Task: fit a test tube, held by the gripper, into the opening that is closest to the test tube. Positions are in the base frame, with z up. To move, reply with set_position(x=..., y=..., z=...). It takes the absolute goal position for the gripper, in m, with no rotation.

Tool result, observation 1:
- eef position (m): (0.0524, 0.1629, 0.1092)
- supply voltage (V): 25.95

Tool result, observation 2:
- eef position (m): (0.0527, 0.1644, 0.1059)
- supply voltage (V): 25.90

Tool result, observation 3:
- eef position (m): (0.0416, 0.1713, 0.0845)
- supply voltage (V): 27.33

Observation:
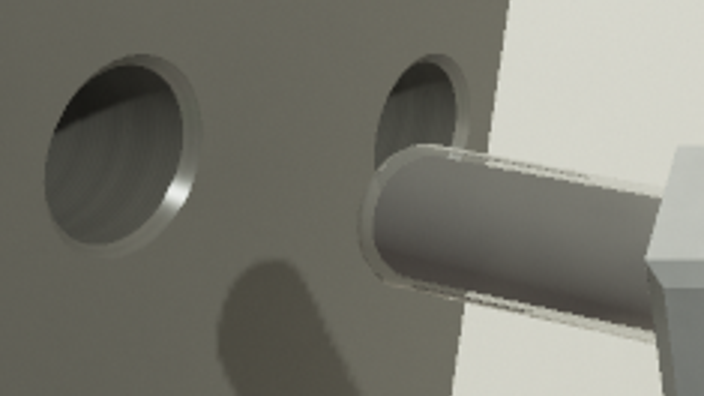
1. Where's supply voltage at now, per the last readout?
27.33 V
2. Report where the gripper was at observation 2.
(0.0527, 0.1644, 0.1059)
